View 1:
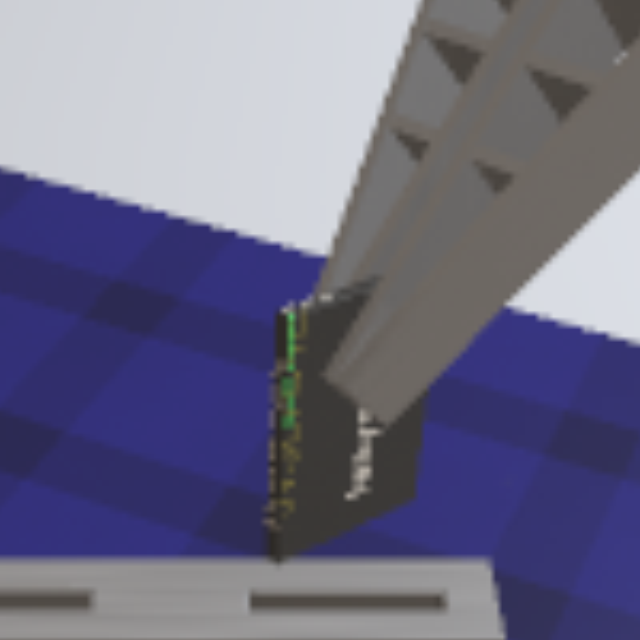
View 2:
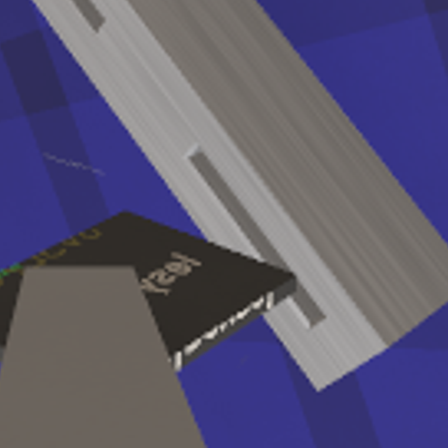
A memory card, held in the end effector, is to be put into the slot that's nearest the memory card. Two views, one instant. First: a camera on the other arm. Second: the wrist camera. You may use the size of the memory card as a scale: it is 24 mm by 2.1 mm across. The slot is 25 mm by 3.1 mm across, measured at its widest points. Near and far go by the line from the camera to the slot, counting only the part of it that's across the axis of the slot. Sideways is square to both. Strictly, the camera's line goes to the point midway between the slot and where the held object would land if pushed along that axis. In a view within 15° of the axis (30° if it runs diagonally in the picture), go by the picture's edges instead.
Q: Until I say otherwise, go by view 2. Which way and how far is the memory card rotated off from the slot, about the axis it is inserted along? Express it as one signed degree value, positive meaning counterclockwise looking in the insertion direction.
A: +39.3°
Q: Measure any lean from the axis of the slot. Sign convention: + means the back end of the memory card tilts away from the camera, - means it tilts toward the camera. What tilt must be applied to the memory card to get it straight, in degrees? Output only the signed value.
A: +9.4
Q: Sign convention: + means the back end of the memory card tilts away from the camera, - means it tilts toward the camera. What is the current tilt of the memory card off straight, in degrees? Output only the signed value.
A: -9.4
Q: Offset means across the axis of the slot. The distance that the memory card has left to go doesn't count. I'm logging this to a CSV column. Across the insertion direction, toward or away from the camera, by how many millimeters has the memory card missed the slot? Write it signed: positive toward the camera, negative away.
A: 3.0
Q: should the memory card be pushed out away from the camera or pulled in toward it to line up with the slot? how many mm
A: pushed out away from the camera, 3.0 mm
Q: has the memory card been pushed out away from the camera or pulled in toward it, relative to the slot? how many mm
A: pulled in toward the camera, 3.0 mm
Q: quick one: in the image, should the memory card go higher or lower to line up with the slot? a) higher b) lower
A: b
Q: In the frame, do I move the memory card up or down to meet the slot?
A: down
